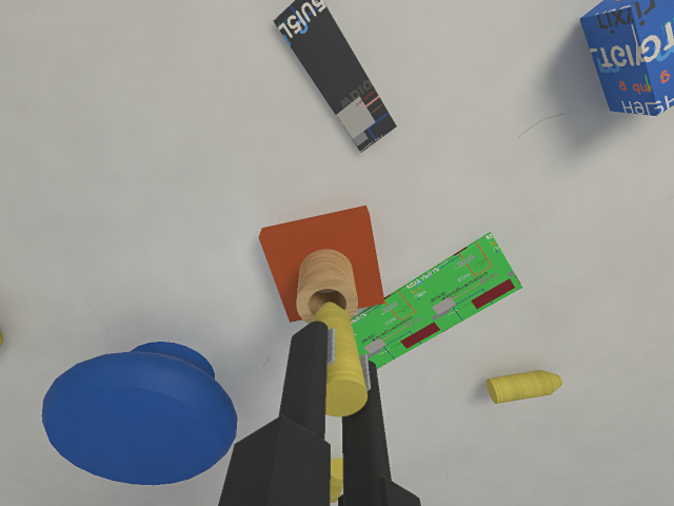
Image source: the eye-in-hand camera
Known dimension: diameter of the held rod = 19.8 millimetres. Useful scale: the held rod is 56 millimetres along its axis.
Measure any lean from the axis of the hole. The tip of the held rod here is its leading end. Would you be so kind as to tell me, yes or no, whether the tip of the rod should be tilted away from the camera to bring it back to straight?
No

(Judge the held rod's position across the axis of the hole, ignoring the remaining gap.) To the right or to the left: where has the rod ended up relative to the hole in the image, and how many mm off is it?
To the right, 0.9 mm

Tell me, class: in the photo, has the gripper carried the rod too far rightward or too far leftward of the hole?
It has carried it too far rightward.

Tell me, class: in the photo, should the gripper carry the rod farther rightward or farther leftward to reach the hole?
It should carry it farther leftward.

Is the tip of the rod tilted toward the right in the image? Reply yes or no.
no

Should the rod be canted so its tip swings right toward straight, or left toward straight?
Right
